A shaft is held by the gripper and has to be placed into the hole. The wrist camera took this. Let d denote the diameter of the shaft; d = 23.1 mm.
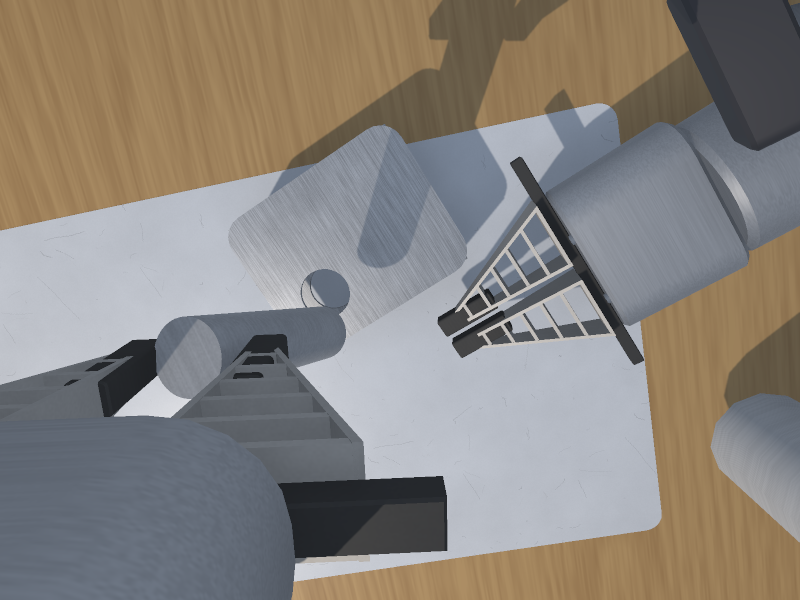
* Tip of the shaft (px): (321,332)
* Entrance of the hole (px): (325,293)
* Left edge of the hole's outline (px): (300,293)
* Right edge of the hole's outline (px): (349,293)
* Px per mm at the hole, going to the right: 1.9
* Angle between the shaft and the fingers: 23°
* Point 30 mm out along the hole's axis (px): (313,306)
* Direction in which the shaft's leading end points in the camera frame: [0.31, -0.01, 0.95]
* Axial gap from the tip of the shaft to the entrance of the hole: 41 mm
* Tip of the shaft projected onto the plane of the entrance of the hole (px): (337,311)

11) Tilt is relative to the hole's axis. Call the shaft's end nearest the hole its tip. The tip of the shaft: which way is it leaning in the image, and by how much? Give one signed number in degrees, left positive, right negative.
-16°

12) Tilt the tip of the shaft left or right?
Left

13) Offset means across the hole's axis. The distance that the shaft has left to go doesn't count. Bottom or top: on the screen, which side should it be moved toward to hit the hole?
top

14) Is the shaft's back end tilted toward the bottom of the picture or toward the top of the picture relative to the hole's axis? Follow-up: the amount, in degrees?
Up, 10°

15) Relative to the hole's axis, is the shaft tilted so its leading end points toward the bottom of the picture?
Yes
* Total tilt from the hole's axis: 19°
